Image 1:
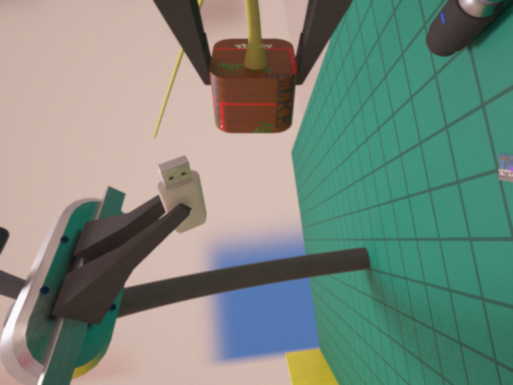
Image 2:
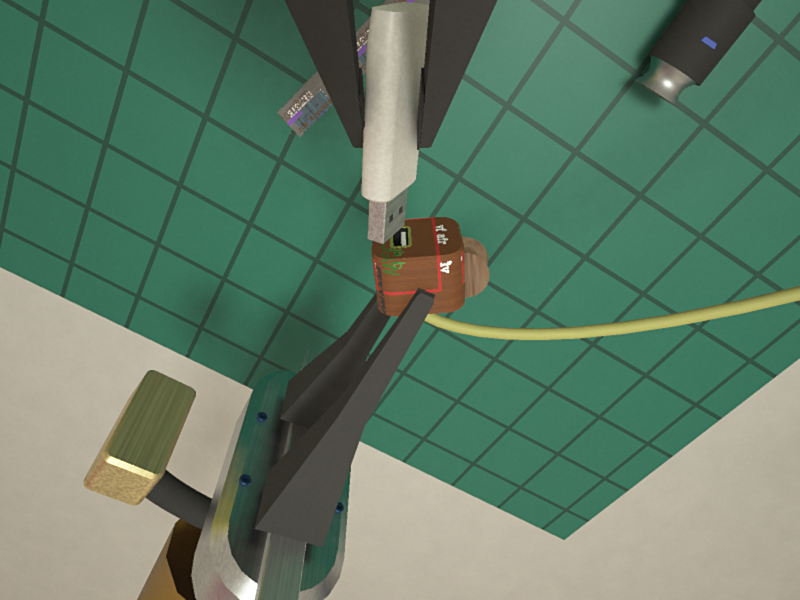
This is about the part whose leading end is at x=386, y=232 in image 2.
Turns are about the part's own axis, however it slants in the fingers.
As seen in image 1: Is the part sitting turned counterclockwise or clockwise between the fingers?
Counterclockwise

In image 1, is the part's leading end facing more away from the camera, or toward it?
Toward

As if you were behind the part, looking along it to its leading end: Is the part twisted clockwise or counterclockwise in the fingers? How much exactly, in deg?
Clockwise, 27°

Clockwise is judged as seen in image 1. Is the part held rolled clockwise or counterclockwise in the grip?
Counterclockwise
